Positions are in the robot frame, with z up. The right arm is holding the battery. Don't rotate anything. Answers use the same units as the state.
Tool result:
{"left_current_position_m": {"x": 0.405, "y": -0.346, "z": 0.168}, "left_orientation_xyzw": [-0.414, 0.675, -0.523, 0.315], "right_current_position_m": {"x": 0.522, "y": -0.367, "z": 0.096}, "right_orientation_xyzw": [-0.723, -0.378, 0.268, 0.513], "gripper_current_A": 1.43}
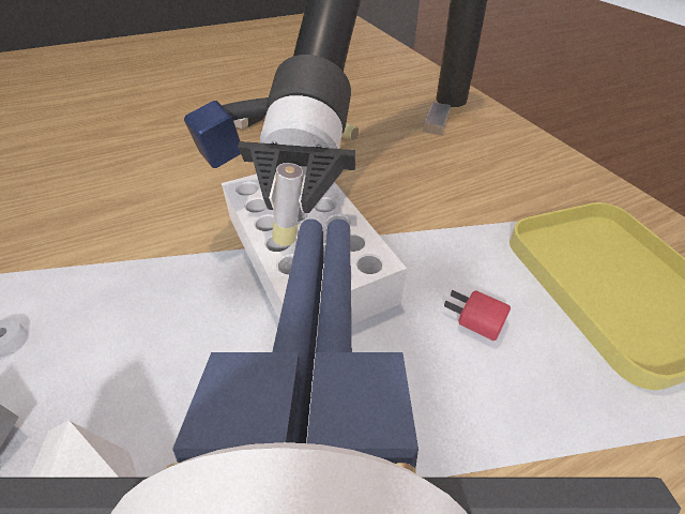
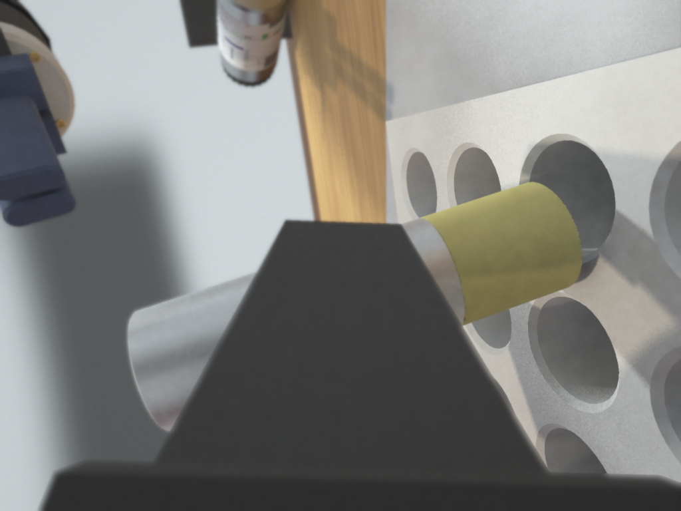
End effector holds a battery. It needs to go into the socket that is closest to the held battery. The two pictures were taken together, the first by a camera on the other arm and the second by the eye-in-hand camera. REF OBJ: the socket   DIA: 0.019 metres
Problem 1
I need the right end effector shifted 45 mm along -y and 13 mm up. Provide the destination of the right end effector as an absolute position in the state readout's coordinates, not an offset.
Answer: {"x": 0.522, "y": -0.412, "z": 0.109}

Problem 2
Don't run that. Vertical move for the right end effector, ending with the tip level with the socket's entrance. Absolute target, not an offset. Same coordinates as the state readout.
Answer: {"x": 0.522, "y": -0.367, "z": 0.093}
